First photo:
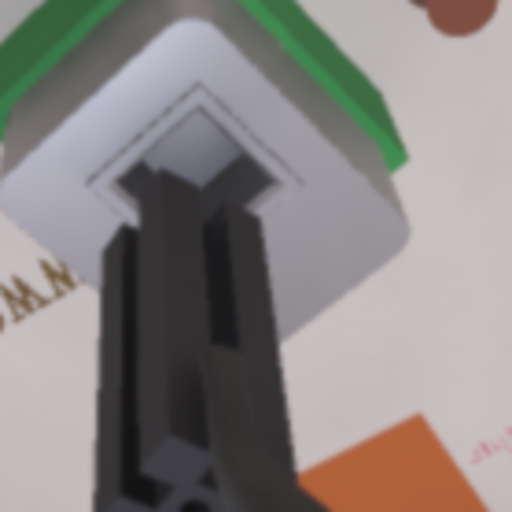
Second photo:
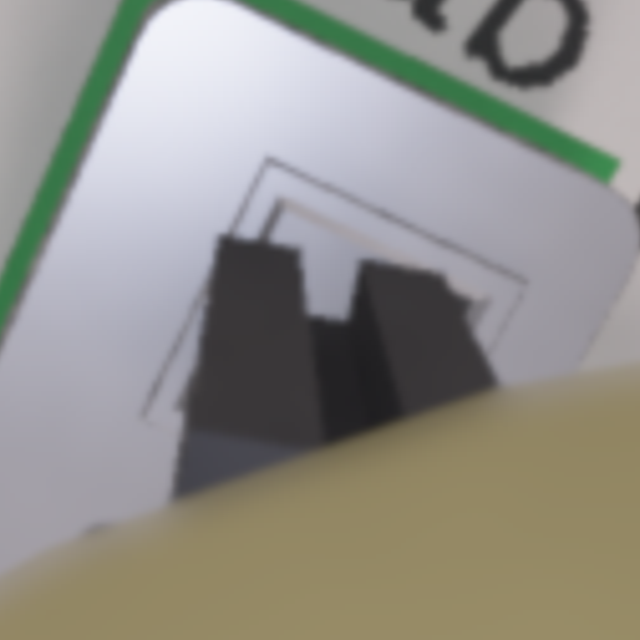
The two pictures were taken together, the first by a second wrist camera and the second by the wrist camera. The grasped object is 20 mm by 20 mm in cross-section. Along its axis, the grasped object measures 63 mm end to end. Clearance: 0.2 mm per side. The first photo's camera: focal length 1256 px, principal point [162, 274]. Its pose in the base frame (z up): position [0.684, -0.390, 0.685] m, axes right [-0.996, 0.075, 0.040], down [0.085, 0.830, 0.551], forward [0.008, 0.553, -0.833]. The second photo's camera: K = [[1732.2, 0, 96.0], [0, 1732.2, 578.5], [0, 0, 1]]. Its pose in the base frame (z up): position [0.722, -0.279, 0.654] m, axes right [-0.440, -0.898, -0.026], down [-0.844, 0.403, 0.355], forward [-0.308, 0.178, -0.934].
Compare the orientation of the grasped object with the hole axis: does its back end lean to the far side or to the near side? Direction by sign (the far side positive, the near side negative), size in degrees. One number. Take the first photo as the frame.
3

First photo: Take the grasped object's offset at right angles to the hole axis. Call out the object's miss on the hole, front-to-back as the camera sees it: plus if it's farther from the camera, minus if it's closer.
+2 mm

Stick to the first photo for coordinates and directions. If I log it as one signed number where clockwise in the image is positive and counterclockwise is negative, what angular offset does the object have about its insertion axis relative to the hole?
-16°

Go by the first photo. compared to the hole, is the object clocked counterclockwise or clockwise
counterclockwise

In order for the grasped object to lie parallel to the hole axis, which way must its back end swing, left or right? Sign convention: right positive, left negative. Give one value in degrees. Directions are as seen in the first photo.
2

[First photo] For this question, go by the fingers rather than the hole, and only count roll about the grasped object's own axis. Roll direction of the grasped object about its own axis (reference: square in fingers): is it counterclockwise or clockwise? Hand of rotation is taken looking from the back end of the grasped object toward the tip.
clockwise

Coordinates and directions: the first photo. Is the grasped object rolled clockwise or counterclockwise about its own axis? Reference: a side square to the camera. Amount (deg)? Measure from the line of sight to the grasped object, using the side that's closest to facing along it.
clockwise, 34 degrees

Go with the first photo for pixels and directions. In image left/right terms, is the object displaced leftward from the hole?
Yes
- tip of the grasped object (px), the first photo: [180, 234]
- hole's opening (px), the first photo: [195, 185]
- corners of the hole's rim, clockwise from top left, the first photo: [114, 185], [198, 112], [275, 186], [192, 254]
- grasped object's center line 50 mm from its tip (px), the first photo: [191, 441]
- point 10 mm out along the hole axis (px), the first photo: [198, 214]
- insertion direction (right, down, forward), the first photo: [-0.04, -0.55, 0.83]
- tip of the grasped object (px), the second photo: [307, 362]
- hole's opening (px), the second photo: [331, 353]
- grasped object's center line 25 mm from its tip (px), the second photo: [315, 440]
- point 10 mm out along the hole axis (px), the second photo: [342, 378]
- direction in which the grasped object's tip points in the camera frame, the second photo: [0.09, -0.35, 0.93]
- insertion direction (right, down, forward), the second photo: [0.03, -0.36, 0.93]
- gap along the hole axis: 12 mm
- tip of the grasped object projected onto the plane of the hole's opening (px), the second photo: [296, 332]
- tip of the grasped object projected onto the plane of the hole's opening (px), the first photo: [177, 198]

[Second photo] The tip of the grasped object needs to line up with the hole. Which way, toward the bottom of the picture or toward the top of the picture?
down

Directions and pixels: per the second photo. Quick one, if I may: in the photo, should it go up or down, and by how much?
Down, 2 mm

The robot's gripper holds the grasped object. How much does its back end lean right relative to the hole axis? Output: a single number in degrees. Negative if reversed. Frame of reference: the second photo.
-4

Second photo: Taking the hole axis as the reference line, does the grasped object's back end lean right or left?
left

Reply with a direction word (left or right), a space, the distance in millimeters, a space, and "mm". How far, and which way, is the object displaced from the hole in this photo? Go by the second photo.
left 4 mm

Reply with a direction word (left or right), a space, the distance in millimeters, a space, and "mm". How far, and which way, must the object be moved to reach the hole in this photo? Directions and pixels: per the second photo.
right 4 mm
